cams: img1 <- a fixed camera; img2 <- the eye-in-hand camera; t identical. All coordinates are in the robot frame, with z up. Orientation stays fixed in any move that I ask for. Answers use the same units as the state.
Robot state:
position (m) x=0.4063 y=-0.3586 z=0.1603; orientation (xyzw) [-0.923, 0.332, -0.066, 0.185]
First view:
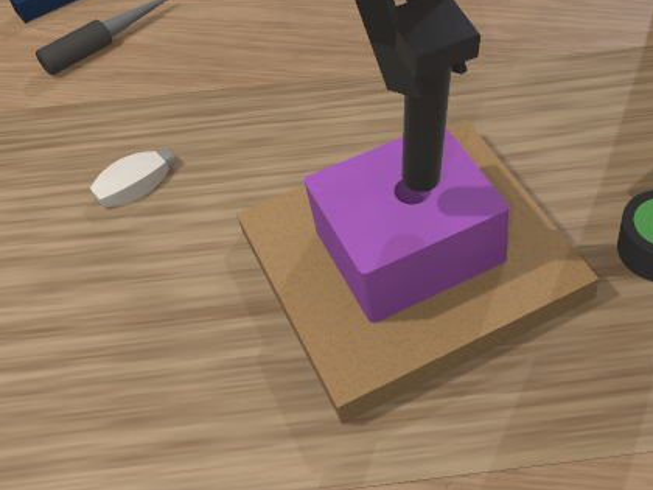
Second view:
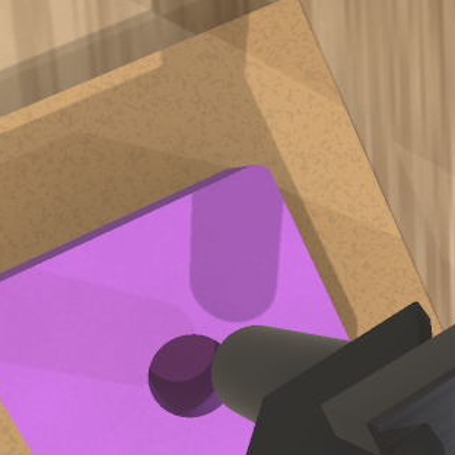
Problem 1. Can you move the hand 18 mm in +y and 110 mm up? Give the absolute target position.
x=0.4063 y=-0.3406 z=0.2703
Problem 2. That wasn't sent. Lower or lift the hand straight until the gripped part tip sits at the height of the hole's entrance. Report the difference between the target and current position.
x=0.0000 y=0.0000 z=-0.0185
